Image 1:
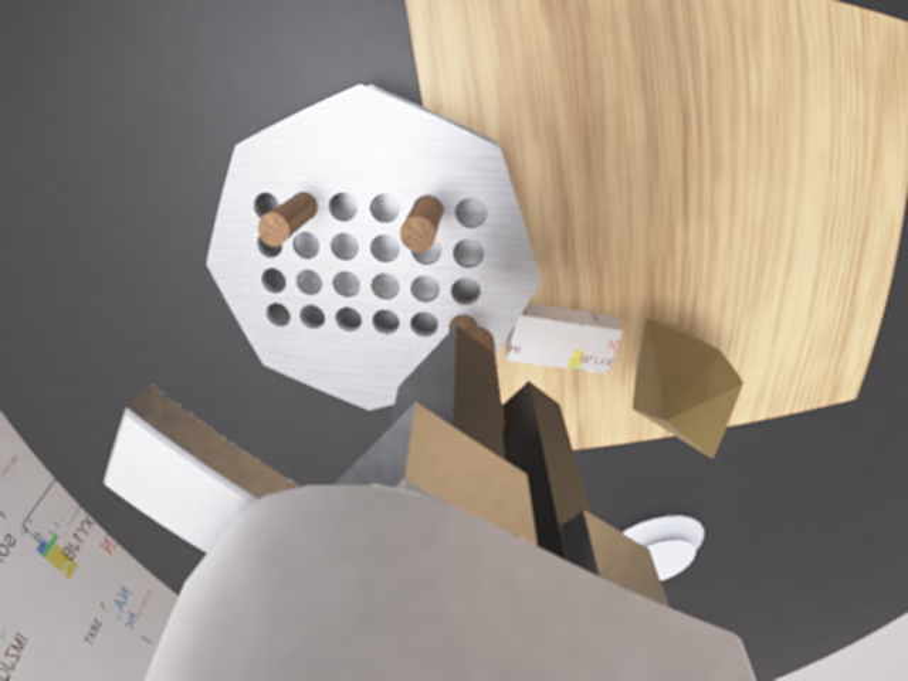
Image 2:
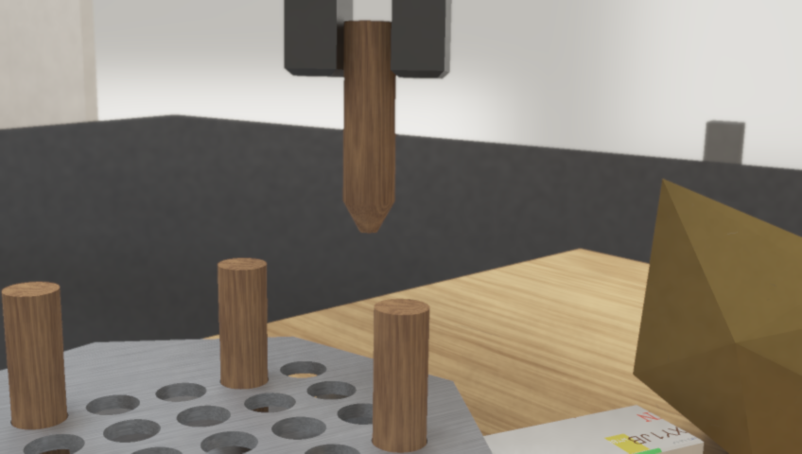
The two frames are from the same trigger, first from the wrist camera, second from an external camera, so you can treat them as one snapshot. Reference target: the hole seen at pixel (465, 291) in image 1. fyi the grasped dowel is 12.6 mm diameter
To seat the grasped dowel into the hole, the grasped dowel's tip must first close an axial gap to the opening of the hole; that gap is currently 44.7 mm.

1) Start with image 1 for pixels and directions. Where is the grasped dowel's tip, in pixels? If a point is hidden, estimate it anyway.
(474, 332)

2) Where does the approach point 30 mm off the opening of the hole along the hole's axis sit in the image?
(463, 325)

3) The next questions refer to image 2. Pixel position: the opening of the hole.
(363, 413)

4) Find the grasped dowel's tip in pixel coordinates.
(368, 231)

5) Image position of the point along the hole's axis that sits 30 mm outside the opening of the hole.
(364, 297)

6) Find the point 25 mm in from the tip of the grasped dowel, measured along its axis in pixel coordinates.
(369, 129)

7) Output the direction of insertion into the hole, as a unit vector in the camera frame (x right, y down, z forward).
[-0.02, 0.98, 0.21]

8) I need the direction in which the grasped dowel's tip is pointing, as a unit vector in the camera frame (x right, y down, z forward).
[-0.01, 0.99, 0.15]

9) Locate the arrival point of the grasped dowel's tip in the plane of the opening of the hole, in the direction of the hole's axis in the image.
(366, 402)

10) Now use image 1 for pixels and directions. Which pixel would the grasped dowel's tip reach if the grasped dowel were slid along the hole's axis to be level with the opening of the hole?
(476, 280)

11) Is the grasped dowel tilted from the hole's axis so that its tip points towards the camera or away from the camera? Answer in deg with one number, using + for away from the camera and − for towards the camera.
3

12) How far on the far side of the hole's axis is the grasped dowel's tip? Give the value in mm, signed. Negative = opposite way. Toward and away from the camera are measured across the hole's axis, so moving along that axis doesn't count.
-5.5

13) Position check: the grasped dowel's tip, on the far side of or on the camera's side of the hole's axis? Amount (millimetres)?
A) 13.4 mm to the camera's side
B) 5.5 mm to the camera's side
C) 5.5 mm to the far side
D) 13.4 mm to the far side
B
